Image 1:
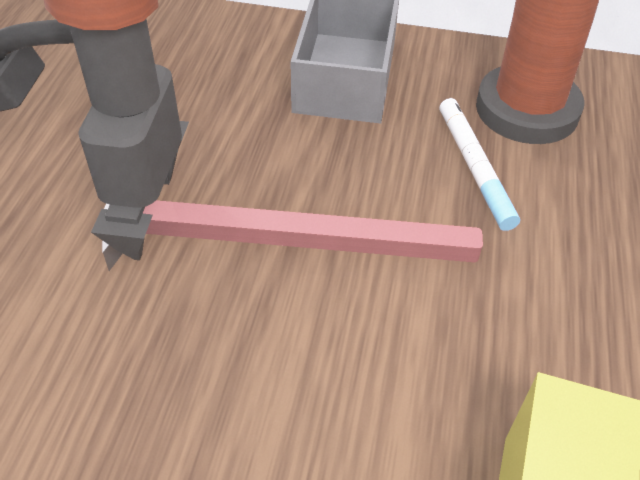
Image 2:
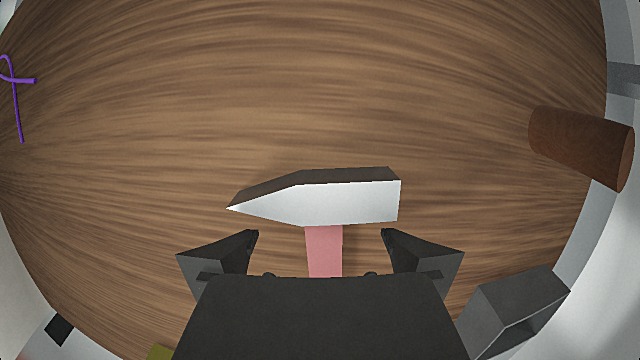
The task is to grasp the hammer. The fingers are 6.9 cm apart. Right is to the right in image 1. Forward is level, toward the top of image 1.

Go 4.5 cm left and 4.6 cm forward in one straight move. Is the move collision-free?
No.
